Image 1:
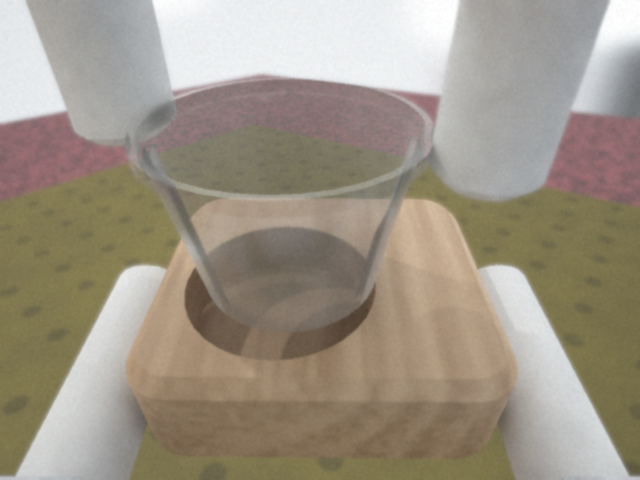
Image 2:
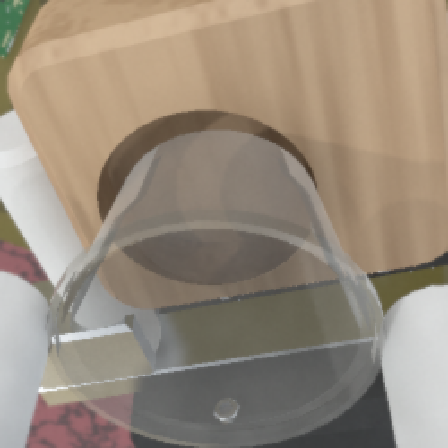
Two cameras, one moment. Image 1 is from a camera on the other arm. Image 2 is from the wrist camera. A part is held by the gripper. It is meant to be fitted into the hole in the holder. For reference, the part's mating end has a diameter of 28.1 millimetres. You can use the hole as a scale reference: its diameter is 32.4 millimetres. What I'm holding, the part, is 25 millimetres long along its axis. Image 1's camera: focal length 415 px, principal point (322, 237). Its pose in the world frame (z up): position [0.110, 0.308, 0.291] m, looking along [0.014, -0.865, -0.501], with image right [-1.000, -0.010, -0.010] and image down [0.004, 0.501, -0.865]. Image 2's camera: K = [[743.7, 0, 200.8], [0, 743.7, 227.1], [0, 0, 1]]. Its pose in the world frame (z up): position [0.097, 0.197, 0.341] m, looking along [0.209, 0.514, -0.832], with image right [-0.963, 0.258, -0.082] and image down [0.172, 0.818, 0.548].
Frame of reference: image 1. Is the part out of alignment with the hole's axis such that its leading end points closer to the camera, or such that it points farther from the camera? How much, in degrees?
0 degrees
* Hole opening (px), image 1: (281, 281)
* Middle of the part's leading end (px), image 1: (292, 266)
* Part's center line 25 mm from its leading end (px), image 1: (283, 124)
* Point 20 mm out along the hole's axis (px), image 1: (272, 179)
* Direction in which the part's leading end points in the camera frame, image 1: [0.00, 0.80, 0.60]
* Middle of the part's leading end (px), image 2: (218, 213)
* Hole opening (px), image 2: (207, 206)
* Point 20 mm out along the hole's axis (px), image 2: (202, 304)
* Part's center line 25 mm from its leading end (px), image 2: (214, 348)
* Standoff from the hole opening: 2.9 mm
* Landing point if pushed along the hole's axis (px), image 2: (219, 200)
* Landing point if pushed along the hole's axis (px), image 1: (292, 279)
